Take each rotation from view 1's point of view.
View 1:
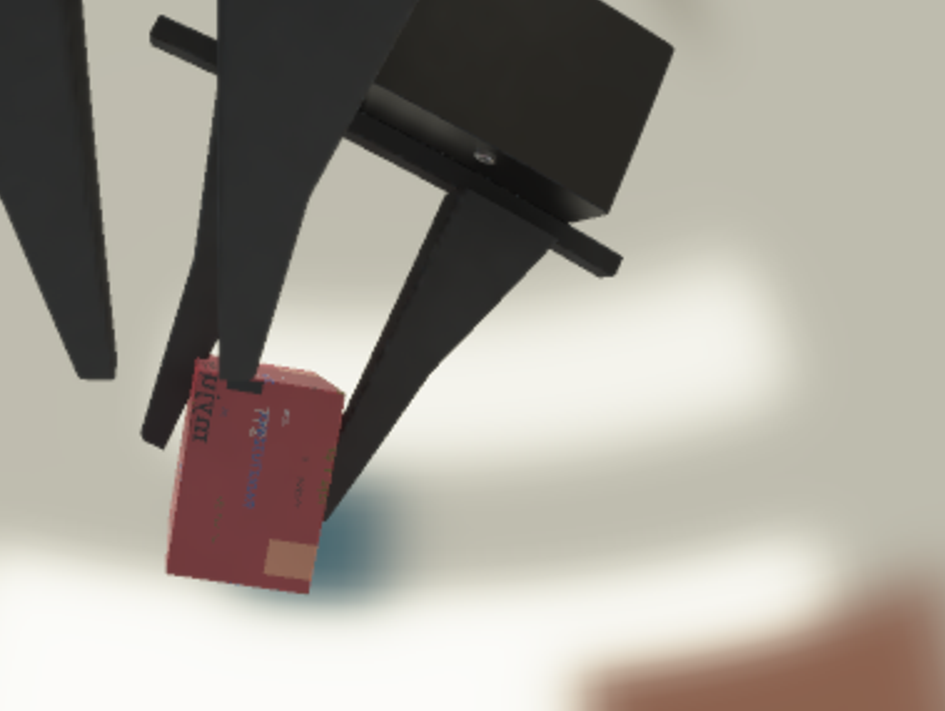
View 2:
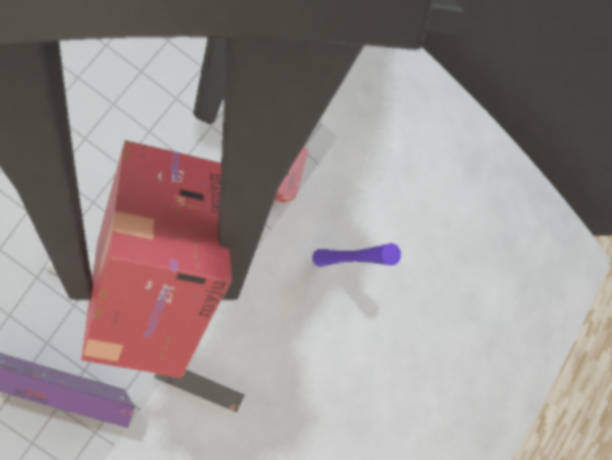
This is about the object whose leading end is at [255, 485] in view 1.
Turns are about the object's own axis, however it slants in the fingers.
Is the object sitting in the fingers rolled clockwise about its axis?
no
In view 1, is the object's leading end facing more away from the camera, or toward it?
toward
